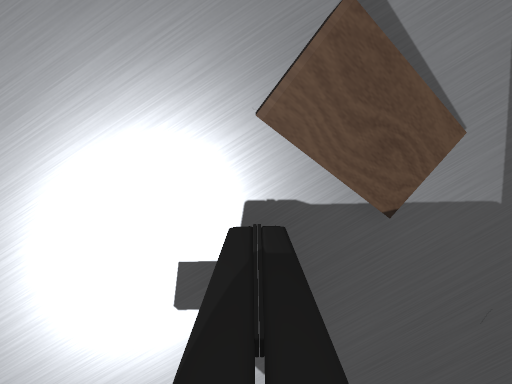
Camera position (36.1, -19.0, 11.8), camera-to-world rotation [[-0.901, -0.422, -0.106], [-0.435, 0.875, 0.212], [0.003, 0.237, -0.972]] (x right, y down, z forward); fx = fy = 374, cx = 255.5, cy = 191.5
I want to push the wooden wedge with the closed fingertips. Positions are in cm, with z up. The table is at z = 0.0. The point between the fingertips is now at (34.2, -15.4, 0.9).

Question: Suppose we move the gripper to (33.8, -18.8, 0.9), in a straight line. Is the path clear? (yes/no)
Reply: no

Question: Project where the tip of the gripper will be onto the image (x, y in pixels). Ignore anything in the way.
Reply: (323, 142)
